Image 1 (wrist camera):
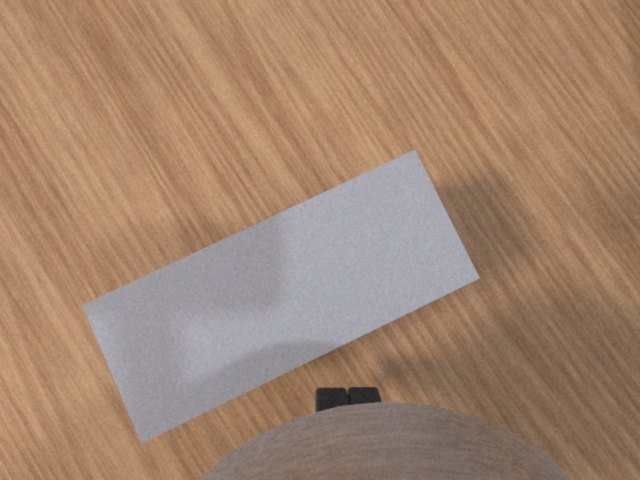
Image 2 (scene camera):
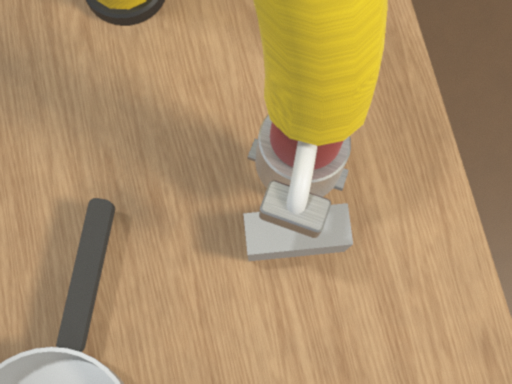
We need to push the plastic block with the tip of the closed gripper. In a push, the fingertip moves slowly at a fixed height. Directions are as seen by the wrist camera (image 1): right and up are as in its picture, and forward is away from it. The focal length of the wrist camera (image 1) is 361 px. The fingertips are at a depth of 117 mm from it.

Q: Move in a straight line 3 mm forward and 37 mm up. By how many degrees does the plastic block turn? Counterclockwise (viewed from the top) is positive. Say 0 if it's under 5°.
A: 21
